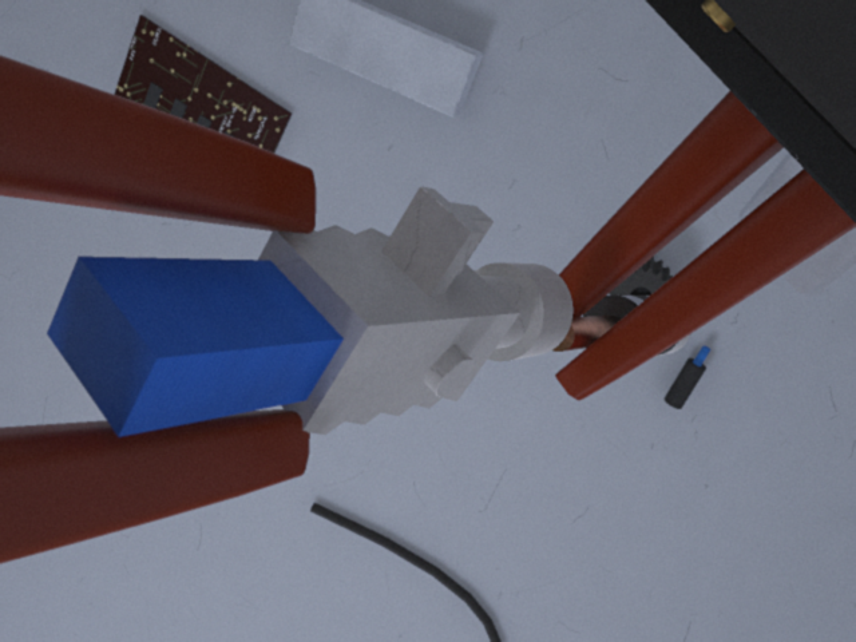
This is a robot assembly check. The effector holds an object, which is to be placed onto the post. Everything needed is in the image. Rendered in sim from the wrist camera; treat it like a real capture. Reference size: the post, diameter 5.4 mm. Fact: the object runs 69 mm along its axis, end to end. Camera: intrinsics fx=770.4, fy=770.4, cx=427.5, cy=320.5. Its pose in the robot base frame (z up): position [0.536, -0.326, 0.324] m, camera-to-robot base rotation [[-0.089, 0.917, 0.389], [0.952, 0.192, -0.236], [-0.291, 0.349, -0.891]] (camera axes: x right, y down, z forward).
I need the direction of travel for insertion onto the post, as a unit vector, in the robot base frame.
[0.27, 0.28, -0.92]

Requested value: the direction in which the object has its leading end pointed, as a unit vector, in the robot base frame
[0.22, 0.33, -0.92]

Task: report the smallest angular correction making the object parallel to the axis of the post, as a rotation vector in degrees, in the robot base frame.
[-3, -2, -2]

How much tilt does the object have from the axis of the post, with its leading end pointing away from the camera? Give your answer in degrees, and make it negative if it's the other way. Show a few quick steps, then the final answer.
If it were straight, the object would be seen about 23° from end-on
It's seen about 27° from end-on
Its rear end leans 27 - 23 = 4° away from the camera, so its leading end points toward the camera
So: -4

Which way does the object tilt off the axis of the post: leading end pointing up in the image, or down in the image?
Up

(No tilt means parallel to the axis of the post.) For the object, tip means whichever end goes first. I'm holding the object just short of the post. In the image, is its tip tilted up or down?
Up

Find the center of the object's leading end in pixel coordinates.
(530, 309)

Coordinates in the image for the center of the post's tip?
(558, 335)

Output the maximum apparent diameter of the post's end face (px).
34 px

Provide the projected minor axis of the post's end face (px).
32 px

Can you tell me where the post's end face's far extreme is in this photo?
(542, 335)

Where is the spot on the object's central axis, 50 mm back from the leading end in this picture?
(286, 329)

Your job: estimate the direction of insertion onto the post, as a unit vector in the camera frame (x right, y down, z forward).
[0.51, -0.02, 0.86]

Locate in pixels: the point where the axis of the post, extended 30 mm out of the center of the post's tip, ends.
(470, 343)

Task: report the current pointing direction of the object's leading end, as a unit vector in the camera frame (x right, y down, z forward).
[0.57, -0.05, 0.82]

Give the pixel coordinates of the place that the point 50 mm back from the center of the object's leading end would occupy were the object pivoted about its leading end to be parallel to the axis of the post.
(312, 313)

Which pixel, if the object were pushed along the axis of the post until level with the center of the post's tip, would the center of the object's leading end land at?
(557, 309)
